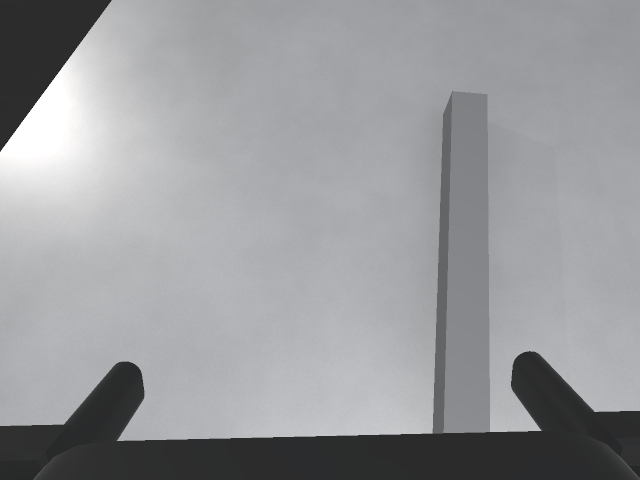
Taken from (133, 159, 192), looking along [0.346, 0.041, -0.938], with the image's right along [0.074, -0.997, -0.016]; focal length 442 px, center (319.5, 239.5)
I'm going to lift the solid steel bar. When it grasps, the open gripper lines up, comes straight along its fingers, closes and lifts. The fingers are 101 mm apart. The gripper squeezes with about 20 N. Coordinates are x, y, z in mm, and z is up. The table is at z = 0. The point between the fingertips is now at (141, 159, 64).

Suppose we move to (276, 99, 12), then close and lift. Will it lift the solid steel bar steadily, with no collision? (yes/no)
no
